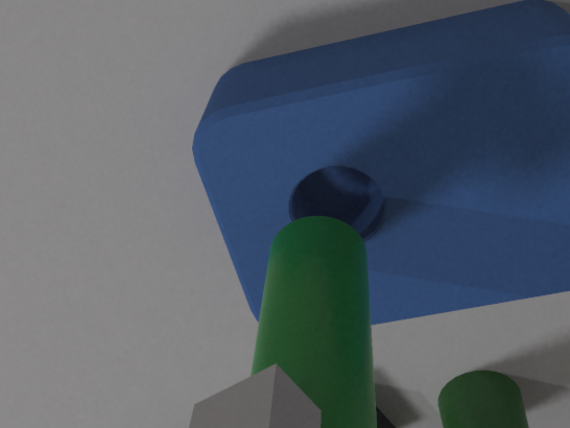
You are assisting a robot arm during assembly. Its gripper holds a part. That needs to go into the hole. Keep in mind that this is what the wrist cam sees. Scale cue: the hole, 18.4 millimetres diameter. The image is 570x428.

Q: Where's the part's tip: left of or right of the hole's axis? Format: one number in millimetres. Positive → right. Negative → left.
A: -3
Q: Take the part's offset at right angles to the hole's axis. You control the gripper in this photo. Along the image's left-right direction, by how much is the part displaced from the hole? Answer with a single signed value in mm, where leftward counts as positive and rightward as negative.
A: +3 mm
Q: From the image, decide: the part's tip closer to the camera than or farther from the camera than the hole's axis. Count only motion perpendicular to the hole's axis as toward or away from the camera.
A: Farther
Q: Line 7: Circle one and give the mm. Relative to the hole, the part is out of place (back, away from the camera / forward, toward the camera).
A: Back, away from the camera, 4 mm
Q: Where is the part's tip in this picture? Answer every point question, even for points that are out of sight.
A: (318, 256)
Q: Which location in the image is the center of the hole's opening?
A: (337, 208)
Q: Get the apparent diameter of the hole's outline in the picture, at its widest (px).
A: 93 px
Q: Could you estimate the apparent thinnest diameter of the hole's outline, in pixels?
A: 78 px
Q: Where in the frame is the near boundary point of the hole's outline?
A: (339, 167)
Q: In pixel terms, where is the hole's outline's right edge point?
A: (384, 209)
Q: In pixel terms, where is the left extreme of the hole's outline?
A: (291, 207)
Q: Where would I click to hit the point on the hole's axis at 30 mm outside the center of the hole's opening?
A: (337, 315)
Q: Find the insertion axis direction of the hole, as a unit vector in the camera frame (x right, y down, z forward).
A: [0.02, -0.44, 0.90]
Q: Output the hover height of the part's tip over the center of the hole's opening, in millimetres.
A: 10 mm
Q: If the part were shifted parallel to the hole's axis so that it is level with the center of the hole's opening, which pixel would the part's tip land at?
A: (319, 225)
